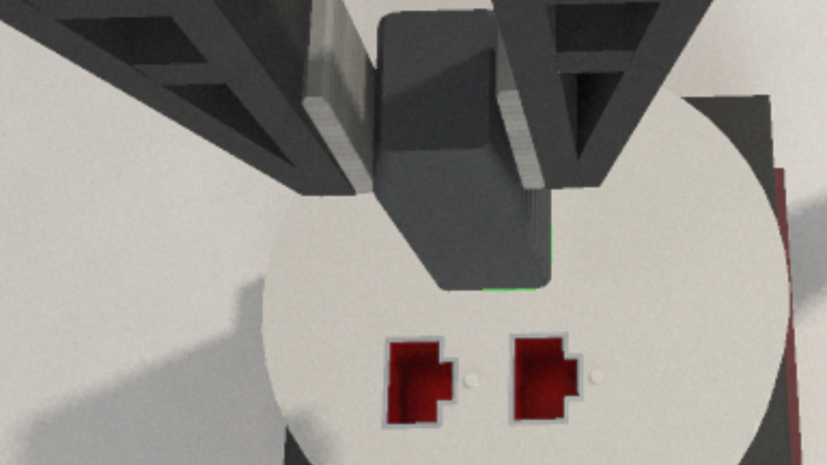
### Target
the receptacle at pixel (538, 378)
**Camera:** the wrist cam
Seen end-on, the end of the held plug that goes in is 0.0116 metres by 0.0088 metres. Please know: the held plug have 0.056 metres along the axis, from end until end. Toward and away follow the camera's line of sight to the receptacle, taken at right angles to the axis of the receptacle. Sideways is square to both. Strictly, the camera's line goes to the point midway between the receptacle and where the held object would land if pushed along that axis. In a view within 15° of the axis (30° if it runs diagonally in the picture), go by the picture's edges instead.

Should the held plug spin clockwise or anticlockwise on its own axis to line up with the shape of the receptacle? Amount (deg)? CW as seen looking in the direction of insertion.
0.2° clockwise
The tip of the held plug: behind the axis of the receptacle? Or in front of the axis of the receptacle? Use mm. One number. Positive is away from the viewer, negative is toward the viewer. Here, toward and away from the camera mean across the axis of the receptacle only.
8.4
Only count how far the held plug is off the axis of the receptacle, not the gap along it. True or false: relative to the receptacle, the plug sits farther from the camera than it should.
True
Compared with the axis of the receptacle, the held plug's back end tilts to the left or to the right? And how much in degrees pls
1.2° left
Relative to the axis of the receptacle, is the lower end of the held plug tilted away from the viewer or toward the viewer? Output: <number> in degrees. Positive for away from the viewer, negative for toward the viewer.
3.0
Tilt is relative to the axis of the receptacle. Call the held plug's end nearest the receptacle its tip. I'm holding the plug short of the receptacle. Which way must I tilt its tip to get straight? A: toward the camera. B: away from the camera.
A
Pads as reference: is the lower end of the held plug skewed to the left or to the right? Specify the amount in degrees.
0.1° right
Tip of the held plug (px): [509, 246]
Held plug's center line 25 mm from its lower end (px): [483, 186]
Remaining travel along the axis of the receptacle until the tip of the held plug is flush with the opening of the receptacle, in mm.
Unclear from nearly end-on: roughly 16 to 38 mm. A look from the side would help.
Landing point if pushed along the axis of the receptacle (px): [536, 320]
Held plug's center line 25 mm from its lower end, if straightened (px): [483, 174]
